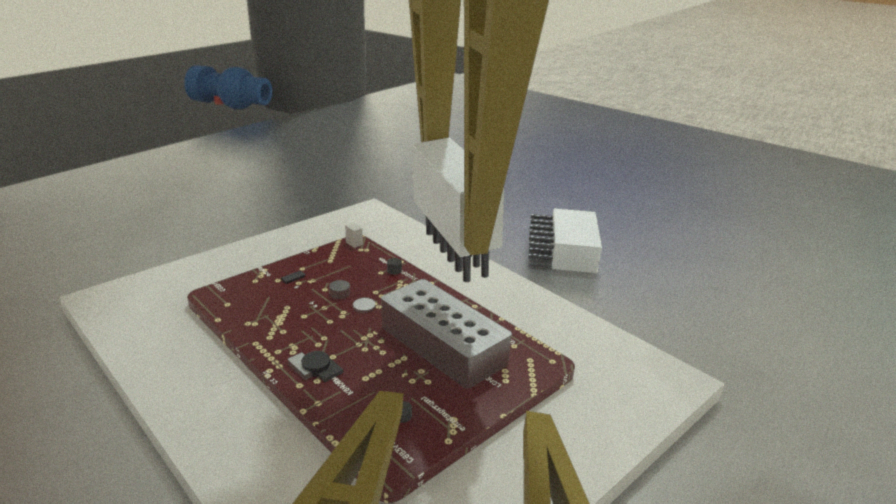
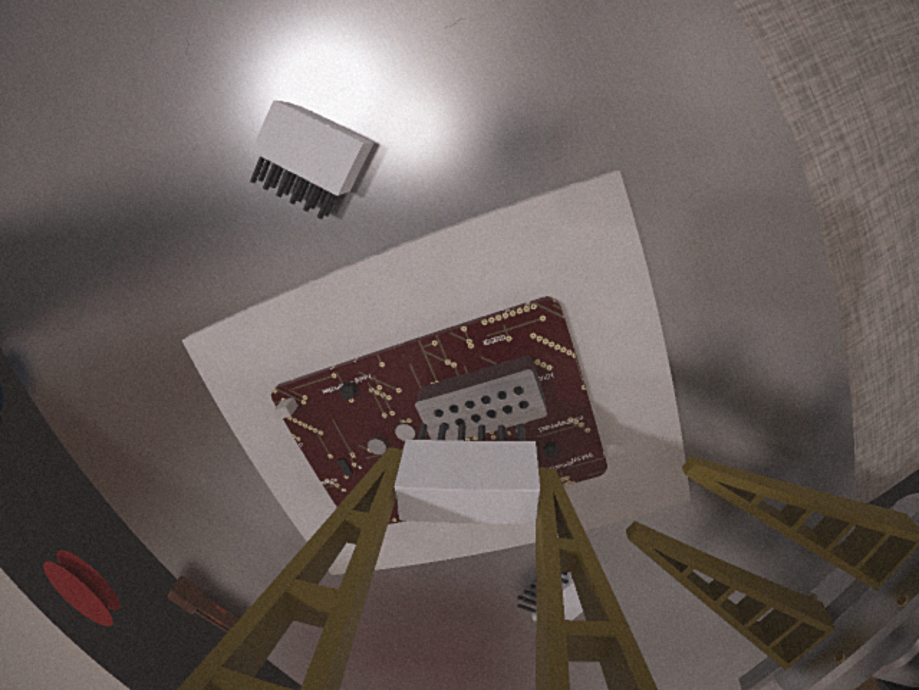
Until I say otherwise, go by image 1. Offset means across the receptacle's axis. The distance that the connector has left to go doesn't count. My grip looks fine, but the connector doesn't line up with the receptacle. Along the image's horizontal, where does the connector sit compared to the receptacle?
To the right of it.
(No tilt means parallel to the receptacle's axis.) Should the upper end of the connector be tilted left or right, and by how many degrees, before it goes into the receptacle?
Right, 3.0 degrees
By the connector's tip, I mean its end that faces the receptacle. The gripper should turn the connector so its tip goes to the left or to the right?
So the tip goes to the left.
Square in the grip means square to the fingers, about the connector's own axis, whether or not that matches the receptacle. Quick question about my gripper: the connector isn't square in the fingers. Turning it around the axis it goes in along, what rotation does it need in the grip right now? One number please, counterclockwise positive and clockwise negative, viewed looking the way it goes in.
-6.4°
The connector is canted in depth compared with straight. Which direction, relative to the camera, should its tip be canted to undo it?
Toward the camera
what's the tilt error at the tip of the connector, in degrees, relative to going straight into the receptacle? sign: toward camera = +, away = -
-3.5°
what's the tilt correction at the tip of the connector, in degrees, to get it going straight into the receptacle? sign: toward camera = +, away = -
+3.5°
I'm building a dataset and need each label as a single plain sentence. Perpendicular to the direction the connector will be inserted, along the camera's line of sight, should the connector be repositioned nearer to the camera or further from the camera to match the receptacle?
It should be repositioned nearer to the camera.
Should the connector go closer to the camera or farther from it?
Closer
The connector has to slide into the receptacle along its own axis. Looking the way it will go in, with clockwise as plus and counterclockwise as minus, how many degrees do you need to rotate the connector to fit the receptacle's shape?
-19.8°
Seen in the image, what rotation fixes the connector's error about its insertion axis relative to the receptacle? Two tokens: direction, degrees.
anticlockwise 19.8
